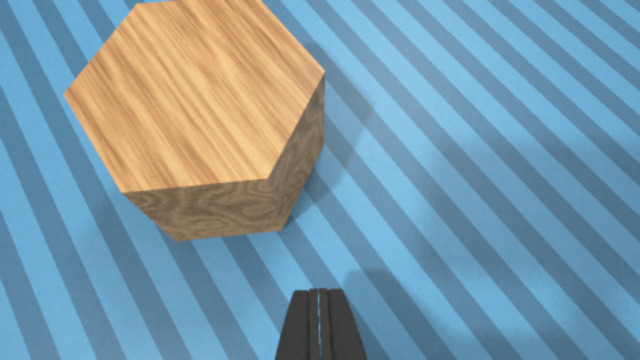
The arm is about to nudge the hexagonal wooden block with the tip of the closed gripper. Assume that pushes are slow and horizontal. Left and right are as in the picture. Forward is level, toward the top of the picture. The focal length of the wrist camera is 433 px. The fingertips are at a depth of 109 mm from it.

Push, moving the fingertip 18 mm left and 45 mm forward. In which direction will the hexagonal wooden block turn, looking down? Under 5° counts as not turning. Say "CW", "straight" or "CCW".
CCW
